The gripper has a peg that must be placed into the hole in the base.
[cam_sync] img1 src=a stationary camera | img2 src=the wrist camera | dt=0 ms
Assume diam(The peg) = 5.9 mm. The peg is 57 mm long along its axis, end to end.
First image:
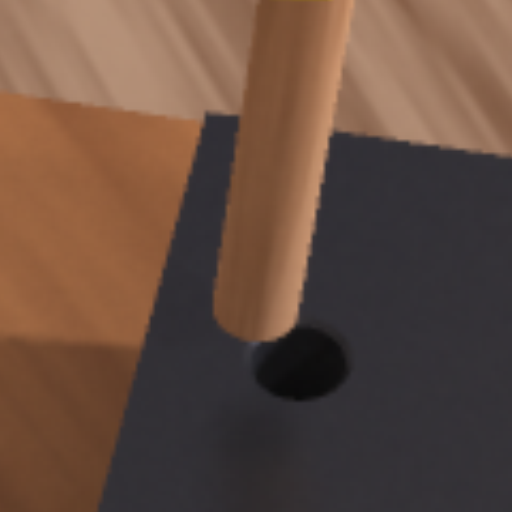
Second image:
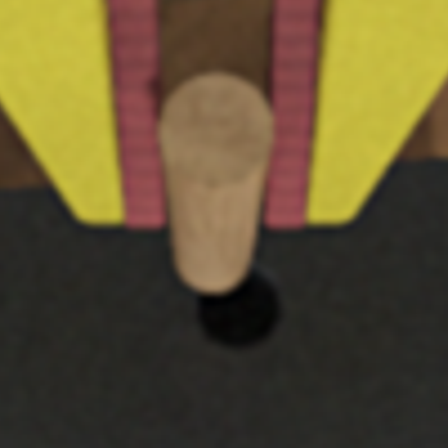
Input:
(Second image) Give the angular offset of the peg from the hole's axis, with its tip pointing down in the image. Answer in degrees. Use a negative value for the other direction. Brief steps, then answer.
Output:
Tip at (212, 253)
50 mm back along its center line: (215, 153)
If it were straight, that would be at (217, 65)
The difference has a component of 86.0 px down in the image
At about 17.5 px/mm, that's 86.0 / 17.5 = 4.9 mm
Its top leans asin(4.9 / 50) = 6° that way, so its tip points up in the image
Final answer: -6

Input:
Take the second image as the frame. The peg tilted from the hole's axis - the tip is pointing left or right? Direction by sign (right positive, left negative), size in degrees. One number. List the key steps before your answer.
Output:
Tip at (212, 253)
50 mm back along its center line: (215, 153)
If it were straight, that would be at (217, 65)
The difference has a component of 1.8 px left
At about 18.18 px/mm, that's 1.8 / 18.18 = 0.1 mm
Its top leans asin(0.1 / 50) = 0° that way
Final answer: 0

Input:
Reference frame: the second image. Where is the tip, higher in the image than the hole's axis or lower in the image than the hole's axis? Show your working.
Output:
Tip at (212, 253), hole at (237, 303)
Gap along the axis ≈ 7.2 mm
Pushed straight in, it lands at (211, 271)
Its miss has a component of 32.0 px up in the image
Scale that way ≈ 12.08 px/mm
Offset = 32.0 / 12.08 = 2.6 mm
Final answer: higher

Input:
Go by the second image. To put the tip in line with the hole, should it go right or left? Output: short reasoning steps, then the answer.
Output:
Tip at (212, 253), hole at (237, 303)
Gap along the axis ≈ 7.2 mm
Pushed straight in, it lands at (211, 271)
Its miss has a component of 25.7 px left
Scale that way ≈ 12.3 px/mm
Offset = 25.7 / 12.3 = 2.1 mm
Final answer: right
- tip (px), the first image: (255, 307)
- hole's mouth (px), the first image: (298, 358)
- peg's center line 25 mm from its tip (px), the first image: (295, 64)
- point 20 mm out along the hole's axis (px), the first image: (303, 169)
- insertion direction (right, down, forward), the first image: [-0.02, 0.60, 0.80]
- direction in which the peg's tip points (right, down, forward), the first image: [-0.12, 0.58, 0.81]
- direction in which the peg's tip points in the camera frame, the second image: [0.00, 0.14, 0.99]
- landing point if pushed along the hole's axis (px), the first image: (254, 372)
